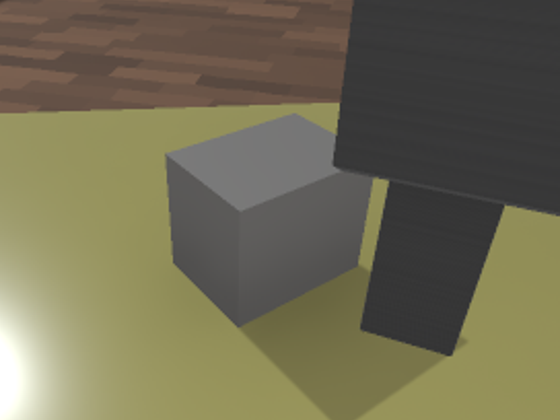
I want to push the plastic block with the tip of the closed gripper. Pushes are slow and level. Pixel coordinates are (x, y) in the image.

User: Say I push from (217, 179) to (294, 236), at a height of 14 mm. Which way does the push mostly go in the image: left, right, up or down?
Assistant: right

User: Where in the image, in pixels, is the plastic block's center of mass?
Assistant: (268, 213)

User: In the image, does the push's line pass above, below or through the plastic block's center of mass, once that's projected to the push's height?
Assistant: Above it

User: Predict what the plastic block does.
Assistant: It slides, and turns clockwise by about 40° (seen from above).
